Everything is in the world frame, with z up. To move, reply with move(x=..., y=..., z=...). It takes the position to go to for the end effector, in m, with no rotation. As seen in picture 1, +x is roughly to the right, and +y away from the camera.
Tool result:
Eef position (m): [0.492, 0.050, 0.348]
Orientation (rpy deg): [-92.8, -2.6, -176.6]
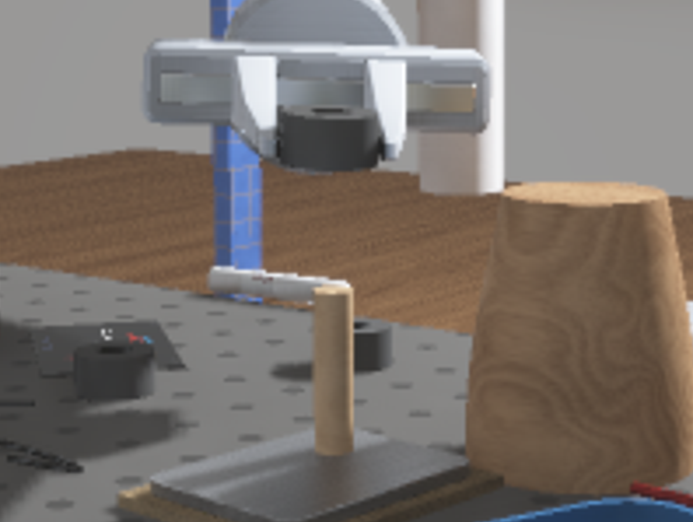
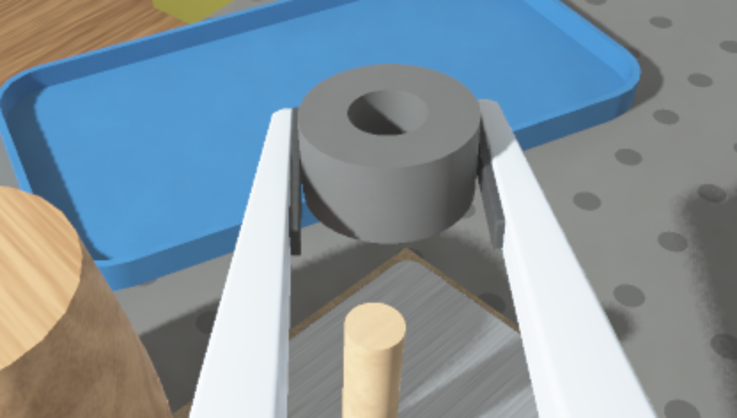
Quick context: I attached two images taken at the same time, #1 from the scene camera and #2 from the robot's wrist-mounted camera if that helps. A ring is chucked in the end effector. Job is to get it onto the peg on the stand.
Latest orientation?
[-92.8, -2.6, -176.6]
